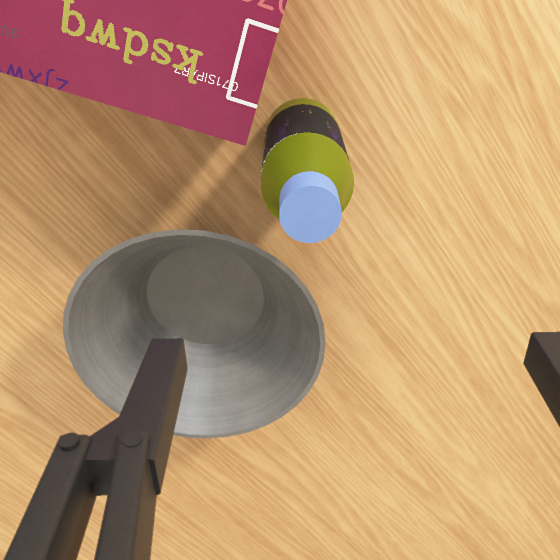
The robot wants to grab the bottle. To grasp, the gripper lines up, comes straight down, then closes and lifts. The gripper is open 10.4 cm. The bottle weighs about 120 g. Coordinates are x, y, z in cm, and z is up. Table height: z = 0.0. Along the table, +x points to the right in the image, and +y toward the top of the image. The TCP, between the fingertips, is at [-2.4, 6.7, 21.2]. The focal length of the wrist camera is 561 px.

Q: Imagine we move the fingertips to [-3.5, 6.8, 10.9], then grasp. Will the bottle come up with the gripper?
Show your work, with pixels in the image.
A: Open fingertips: [193, 210] and [419, 205]
Their height above the table: 10.9 cm
Way in: clear.
The fingers overlap it by 0.9 cm from their tips.
Width at the pads: 2.7 cm
Once gripped, the pads press on it head-on.
Weight: about 120 g
Center of mass: [305, 164], 0.1 cm horizontally from the middle of where it's gripped
The pads can hold that.
Answer: Yes.

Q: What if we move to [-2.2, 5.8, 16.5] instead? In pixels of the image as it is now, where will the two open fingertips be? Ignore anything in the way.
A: [210, 295] and [480, 290]

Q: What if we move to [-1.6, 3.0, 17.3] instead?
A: [227, 363] and [488, 359]
